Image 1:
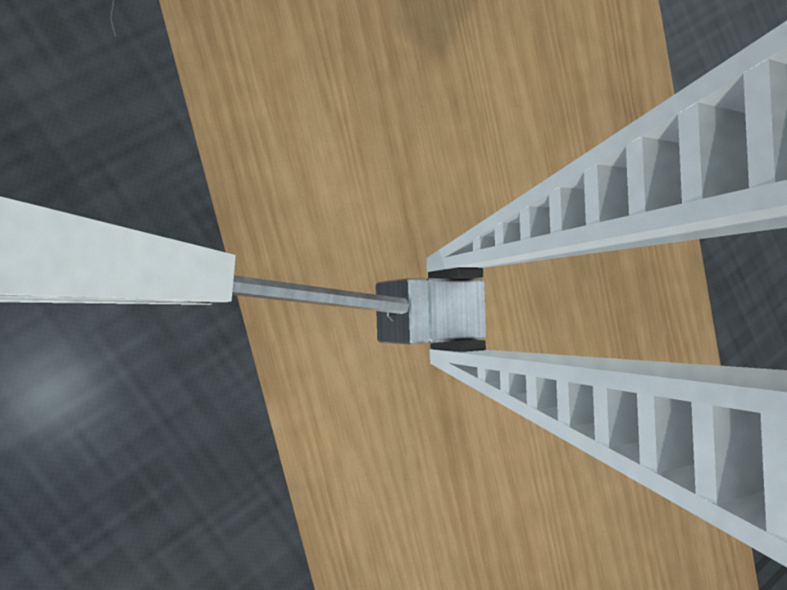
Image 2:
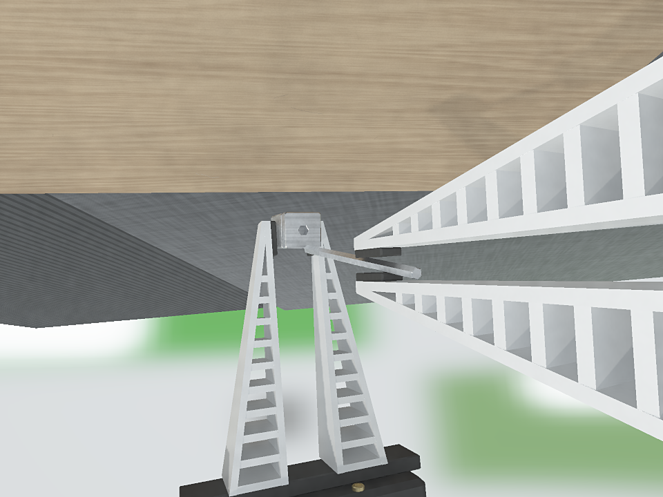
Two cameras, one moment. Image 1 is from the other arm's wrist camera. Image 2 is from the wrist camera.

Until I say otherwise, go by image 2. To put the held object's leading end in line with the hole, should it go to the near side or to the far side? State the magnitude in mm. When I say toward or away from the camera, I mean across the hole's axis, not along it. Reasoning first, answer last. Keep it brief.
Image 2: tip at (307, 249), hole at (303, 230)
Image 1: tip at (404, 306), hole at (391, 311)
Let g be the gap along the axis, d the offset away from image 2's camera, and s the offset downward in image 2
s ≈ 7.6 mm
In image 2 it looks 0.7 mm out along the axis: 0.3 g + 0.95 d - 0.07 s = 0.7
In image 1 it looks -2.9 mm out along the axis: 0.83 g + 0.03 d - 0.56 s = -2.9
Solving: g = 1.6 mm, d = 0.8 mm
Answer: 0.8 mm to the near side
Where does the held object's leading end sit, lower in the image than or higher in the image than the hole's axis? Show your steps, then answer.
Tip at (307, 249), hole at (303, 230)
Gap along the axis ≈ 1.7 mm
Pushed straight in, it lands at (306, 249)
Its miss has a component of 19.3 px toward the bottom of the picture
Scale that way ≈ 2.52 px/mm
Offset = 19.3 / 2.52 = 7.7 mm
Answer: lower
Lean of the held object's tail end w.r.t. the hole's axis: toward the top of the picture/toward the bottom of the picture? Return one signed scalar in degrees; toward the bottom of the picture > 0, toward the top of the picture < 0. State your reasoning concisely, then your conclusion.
Tip at (307, 249)
50 mm back along its center line: (377, 264)
If it were straight, that would be at (361, 249)
The difference has a component of 16.8 px toward the bottom of the picture
At about 3.42 px/mm, that's 16.8 / 3.42 = 4.9 mm
Its tail end leans asin(4.9 / 50) = 6° that way, so its tip points toward the top of the picture
Answer: 6
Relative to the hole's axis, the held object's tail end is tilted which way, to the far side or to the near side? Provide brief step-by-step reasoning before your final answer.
Tip at (307, 249)
50 mm back along its center line: (377, 264)
If it were straight, that would be at (361, 249)
The difference has a component of 16.6 px to the far side
At about 3.11 px/mm, that's 16.6 / 3.11 = 5.3 mm
Its tail end leans asin(5.3 / 50) = 6° that way, so its tip points to the near side
Answer: far side
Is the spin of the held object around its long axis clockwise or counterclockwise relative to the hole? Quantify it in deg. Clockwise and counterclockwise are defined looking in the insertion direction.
17° clockwise
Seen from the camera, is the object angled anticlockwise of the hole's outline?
No
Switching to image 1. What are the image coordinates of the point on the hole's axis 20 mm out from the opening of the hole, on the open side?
(315, 314)
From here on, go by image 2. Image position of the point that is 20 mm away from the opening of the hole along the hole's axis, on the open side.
(320, 227)
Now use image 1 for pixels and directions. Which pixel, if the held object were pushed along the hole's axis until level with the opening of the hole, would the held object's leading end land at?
(410, 306)
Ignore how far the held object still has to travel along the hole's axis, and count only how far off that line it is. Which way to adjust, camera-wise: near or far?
Far.
